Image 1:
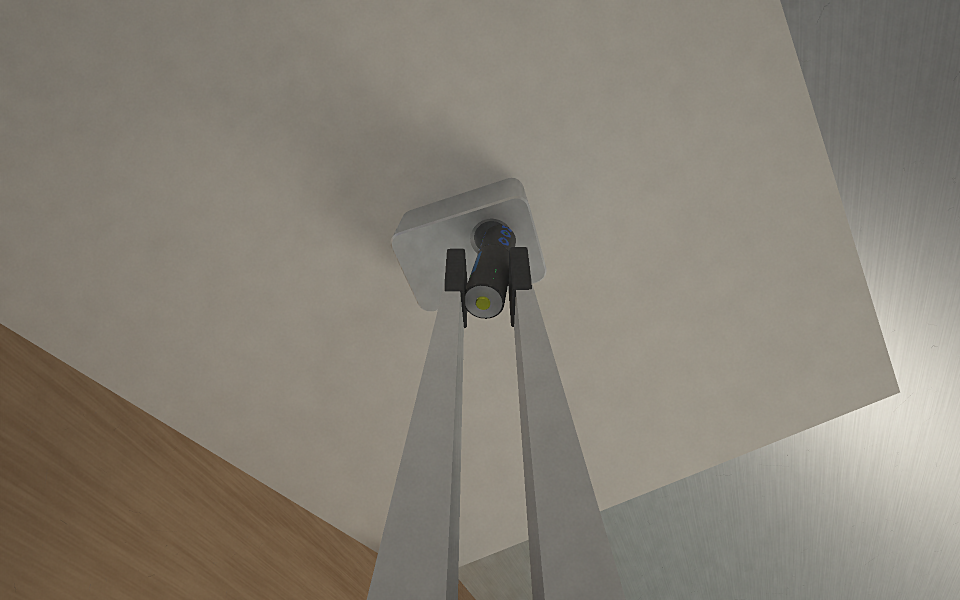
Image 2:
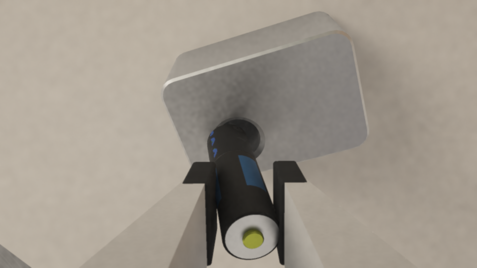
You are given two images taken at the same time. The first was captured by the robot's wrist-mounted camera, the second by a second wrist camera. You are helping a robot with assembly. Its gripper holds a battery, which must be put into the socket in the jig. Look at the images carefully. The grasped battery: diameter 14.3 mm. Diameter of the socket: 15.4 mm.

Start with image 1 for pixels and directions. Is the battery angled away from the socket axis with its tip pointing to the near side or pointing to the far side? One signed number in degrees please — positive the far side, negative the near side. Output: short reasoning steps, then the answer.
Tip at [499, 240]
50 mm back along its center line: [483, 302]
If it were straight, that would be at [505, 297]
The difference has a component of 3.8 px to the far side
At about 2.57 px/mm, that's 3.8 / 2.57 = 1.5 mm
Its rear end leans asin(1.5 / 50) = 2° that way, so its tip points to the near side
Final answer: -2
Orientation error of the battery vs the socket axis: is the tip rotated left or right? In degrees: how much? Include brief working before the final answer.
Tip at [499, 240]
50 mm back along its center line: [483, 302]
If it were straight, that would be at [505, 297]
The difference has a component of 22.4 px left
At about 2.99 px/mm, that's 22.4 / 2.99 = 7.5 mm
Its rear end leans asin(7.5 / 50) = 9° that way, so its tip points right
Final answer: Right, 9°
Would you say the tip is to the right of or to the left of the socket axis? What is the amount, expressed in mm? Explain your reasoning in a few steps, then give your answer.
Tip at [499, 240], socket at [491, 239]
Gap along the axis ≈ 1.1 mm
Pushed straight in, it lands at [499, 239]
Its miss has a component of 8.4 px right
Scale that way ≈ 2.27 px/mm
Offset = 8.4 / 2.27 = 3.7 mm
Final answer: Right, 3.7 mm
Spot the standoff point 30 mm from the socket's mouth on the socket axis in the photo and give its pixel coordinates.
[492, 269]
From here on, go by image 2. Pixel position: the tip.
[227, 142]
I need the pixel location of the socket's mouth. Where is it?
[238, 141]
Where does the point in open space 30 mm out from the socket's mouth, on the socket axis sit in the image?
[237, 192]
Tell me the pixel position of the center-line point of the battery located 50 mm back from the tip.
[252, 237]
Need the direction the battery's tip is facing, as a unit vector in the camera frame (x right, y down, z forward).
[-0.14, -0.42, 0.90]
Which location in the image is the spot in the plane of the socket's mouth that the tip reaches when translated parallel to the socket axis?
[227, 141]
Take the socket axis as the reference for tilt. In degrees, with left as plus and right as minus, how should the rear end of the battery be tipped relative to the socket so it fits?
+8°
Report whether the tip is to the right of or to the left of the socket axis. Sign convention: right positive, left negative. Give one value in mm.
-3.7
